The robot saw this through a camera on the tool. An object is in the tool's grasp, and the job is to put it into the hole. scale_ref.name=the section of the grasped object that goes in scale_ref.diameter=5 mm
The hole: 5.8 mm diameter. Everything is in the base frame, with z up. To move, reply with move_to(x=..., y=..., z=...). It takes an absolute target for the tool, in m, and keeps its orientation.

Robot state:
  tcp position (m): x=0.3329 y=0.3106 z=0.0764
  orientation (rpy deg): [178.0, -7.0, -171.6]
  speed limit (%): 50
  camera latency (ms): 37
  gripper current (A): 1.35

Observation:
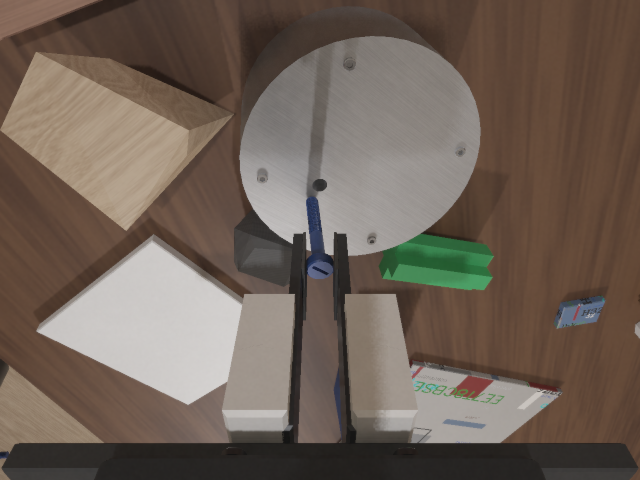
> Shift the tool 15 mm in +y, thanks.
move_to(x=0.3329, y=0.3256, z=0.0764)
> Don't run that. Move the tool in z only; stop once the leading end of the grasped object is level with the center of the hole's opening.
move_to(x=0.3329, y=0.3106, z=0.0751)
